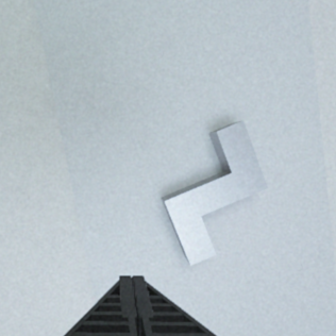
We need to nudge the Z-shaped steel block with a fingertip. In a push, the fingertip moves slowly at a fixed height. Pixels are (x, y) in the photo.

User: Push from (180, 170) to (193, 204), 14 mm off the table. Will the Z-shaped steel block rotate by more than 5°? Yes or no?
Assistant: Yes

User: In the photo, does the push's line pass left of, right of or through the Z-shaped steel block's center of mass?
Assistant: Left of it

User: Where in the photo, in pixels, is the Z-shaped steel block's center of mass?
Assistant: (212, 193)
